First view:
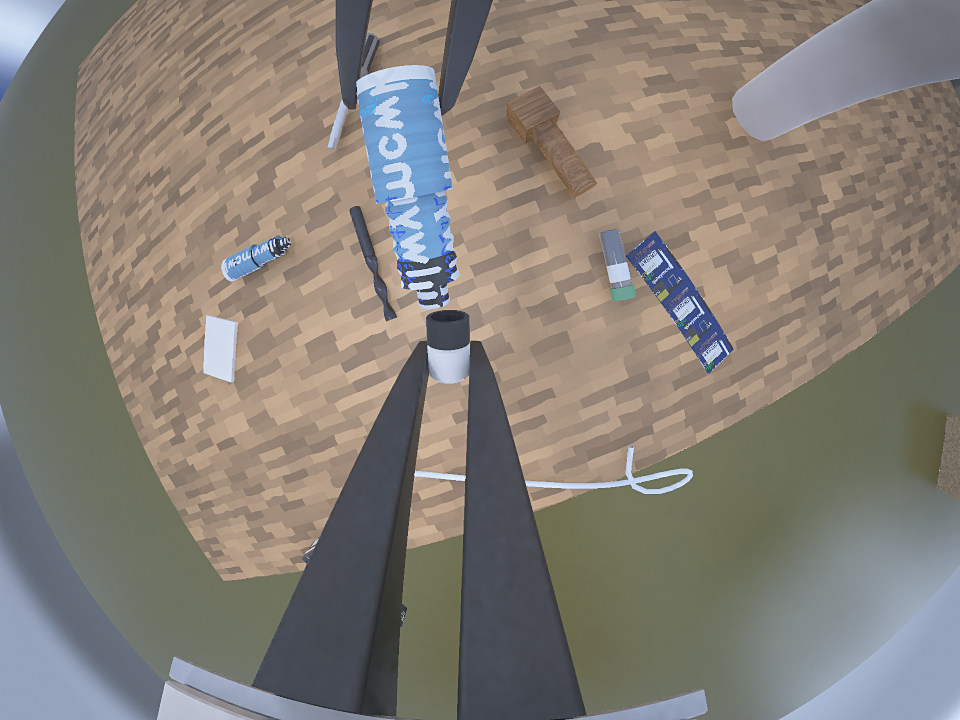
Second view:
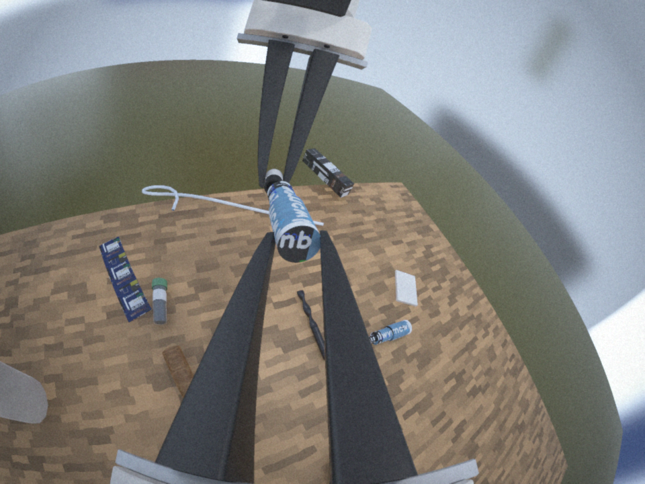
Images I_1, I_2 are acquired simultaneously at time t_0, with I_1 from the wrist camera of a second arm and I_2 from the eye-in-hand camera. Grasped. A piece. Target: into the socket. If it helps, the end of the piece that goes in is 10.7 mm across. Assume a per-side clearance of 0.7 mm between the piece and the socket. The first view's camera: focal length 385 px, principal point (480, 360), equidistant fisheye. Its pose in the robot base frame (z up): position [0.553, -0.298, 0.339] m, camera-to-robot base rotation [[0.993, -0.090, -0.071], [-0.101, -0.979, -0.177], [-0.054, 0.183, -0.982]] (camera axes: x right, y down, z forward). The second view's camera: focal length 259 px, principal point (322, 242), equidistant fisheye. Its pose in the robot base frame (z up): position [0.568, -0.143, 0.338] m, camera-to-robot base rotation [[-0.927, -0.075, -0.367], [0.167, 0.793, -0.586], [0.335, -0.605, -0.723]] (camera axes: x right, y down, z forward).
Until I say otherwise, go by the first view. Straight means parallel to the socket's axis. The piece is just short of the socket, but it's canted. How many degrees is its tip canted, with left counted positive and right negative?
-8°

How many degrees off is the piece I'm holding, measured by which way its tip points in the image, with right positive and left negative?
8°

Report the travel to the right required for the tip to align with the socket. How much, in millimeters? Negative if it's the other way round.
4.4

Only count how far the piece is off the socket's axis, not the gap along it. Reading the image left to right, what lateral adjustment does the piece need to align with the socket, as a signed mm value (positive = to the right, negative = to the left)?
+4.4 mm

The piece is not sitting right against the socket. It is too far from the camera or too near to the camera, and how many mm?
Too near to the camera, by 1.6 mm.

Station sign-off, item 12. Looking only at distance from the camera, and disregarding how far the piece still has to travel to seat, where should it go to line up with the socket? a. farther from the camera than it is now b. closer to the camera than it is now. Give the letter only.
a

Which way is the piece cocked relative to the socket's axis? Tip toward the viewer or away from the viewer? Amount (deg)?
3° away

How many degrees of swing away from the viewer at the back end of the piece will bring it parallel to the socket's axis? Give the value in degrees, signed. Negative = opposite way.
3
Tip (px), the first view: (434, 303)
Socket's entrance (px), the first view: (447, 316)
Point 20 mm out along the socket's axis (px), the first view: (446, 260)
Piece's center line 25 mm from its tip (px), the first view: (421, 233)
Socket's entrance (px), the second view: (273, 187)
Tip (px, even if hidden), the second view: (278, 188)
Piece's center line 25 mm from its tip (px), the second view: (283, 202)
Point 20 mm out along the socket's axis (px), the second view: (272, 198)
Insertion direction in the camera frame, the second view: [-0.14, -0.60, 0.79]
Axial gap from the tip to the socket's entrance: 5.3 mm
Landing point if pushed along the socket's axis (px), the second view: (278, 186)
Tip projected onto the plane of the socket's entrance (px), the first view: (435, 318)

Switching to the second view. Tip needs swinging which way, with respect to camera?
Toward the camera.

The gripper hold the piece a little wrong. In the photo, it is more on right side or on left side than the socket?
Right side

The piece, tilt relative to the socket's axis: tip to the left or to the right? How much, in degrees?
8° left
